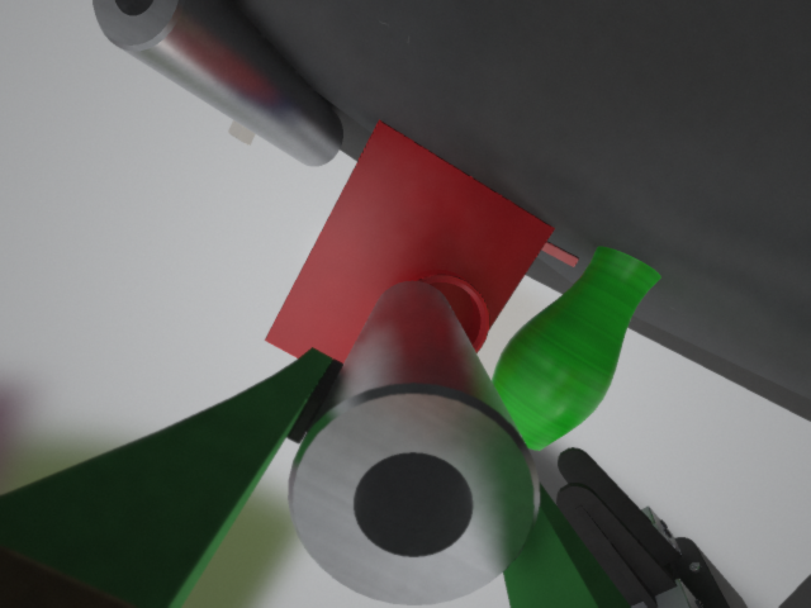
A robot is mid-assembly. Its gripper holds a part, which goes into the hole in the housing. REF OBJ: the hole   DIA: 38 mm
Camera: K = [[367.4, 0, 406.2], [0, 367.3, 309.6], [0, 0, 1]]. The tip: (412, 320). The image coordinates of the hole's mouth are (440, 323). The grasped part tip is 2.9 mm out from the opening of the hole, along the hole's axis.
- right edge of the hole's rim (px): (481, 323)
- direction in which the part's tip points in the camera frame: [0.01, -0.20, 0.98]
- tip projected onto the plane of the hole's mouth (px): (412, 319)
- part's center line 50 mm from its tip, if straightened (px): (412, 355)
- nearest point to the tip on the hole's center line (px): (441, 324)
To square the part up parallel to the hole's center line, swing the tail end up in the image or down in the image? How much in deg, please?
0.0°
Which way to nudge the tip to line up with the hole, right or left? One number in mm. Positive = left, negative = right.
-13.1
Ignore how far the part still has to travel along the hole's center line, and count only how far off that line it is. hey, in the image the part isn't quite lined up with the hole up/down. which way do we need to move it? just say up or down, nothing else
down
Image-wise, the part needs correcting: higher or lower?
Lower
